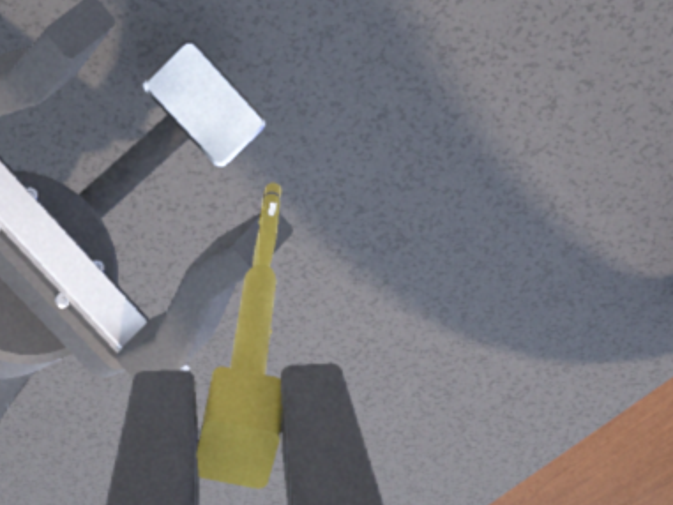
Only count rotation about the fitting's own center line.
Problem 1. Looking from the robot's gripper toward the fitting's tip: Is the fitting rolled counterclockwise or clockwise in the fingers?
Clockwise

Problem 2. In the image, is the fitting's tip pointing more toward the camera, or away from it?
Away
